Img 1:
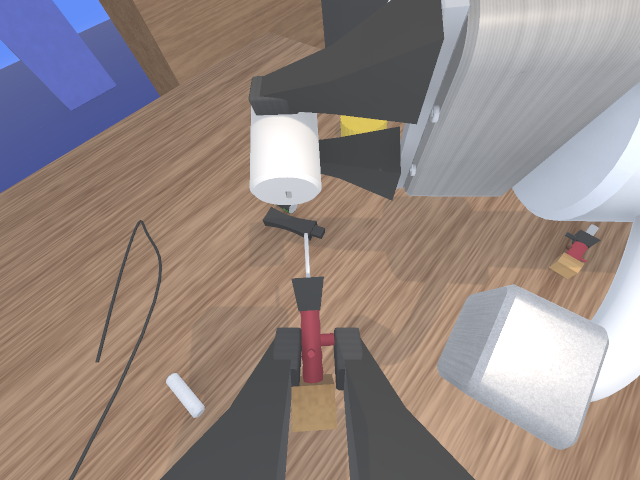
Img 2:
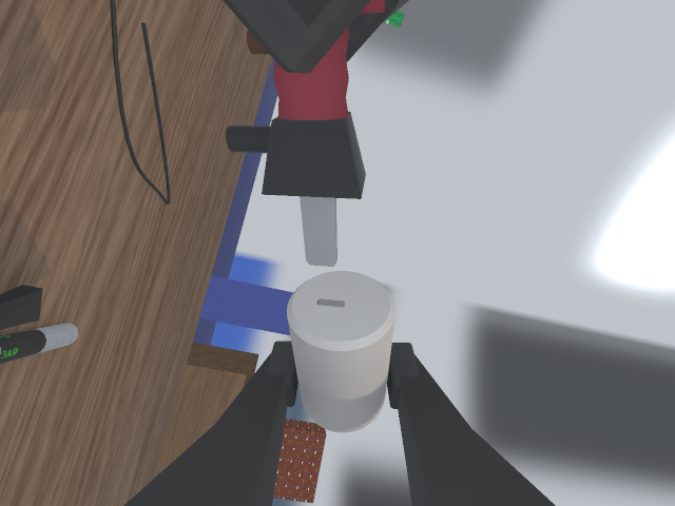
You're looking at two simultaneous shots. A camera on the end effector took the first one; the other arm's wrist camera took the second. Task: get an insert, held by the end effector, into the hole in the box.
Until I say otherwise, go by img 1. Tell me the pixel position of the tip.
(306, 234)
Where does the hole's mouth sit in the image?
(288, 195)
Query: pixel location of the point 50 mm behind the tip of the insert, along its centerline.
(313, 385)
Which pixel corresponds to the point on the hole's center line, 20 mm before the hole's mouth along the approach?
(290, 245)
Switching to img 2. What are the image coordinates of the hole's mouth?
(330, 302)
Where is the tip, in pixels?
(321, 264)
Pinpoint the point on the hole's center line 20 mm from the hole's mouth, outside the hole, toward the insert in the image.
(327, 232)
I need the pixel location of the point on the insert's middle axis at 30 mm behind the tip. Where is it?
(311, 94)
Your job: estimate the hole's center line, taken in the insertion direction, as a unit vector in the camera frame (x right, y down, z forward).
[0.02, 0.83, 0.55]
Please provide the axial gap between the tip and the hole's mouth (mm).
16.3 mm
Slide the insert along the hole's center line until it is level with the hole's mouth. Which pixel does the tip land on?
(325, 320)
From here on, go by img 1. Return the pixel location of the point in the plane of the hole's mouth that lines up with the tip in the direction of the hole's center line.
(304, 194)
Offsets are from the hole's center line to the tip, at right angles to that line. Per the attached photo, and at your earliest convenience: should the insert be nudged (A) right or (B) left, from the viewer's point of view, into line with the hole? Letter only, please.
B
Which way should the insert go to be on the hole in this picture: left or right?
left
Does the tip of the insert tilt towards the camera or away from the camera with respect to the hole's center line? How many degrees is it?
0°
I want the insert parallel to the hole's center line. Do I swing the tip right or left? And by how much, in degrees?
0°
